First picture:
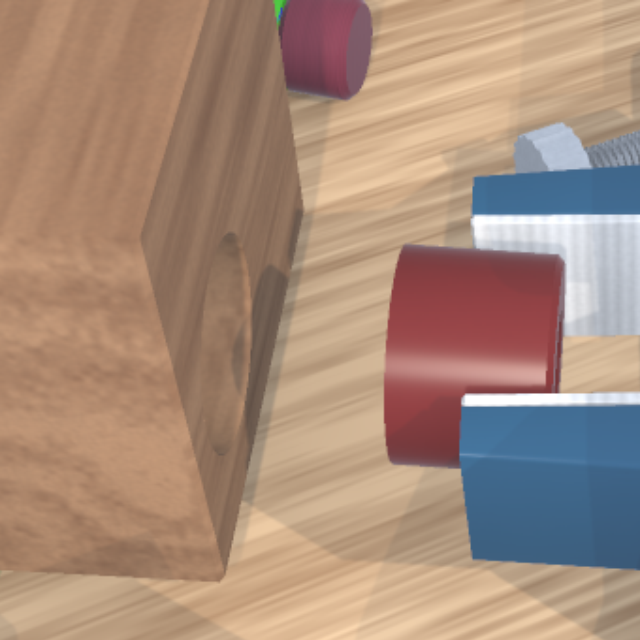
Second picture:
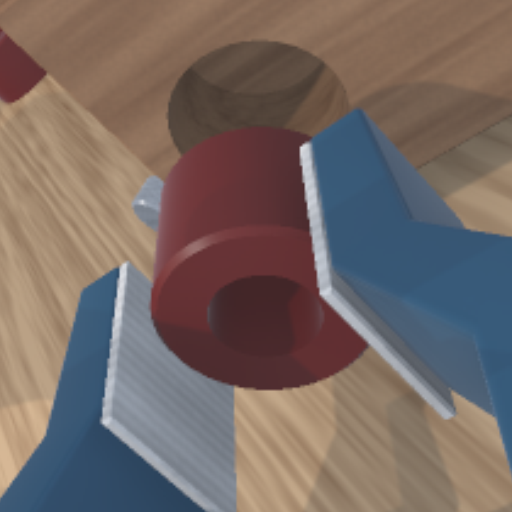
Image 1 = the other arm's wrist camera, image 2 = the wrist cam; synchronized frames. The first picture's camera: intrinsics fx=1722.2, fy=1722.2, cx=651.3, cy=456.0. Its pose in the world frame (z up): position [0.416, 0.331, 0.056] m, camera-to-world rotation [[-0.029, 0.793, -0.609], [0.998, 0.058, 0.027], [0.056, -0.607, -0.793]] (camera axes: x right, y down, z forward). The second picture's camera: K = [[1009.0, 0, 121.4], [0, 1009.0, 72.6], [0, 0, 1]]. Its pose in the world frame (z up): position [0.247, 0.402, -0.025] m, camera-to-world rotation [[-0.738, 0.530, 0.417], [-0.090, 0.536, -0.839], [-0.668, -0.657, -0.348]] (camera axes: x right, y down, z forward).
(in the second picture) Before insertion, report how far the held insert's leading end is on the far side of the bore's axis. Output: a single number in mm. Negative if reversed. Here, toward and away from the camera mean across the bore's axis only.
0.0
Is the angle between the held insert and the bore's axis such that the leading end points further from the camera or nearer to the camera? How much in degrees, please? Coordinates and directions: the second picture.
0.4 degrees nearer
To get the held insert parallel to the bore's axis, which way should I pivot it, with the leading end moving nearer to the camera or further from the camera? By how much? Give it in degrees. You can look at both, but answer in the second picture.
0.4 degrees further
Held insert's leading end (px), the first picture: [400, 354]
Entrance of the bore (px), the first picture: [227, 344]
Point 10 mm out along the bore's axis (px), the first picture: [319, 349]
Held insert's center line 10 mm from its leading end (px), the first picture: [492, 360]
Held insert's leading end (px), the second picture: [261, 209]
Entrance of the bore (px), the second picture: [257, 118]
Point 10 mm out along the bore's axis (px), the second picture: [259, 163]
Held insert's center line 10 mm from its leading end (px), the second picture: [263, 268]
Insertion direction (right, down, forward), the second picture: [0.09, -0.54, 0.84]
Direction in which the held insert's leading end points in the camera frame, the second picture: [0.10, -0.54, 0.83]
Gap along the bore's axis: 18.8 mm
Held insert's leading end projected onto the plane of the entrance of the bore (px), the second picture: [257, 118]
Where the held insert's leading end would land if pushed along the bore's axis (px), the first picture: [227, 344]
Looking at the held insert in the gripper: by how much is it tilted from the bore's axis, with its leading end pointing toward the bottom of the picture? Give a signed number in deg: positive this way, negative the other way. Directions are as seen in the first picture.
-0.5
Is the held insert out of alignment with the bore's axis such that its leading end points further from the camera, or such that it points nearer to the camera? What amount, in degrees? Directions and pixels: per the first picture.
0.3 degrees further
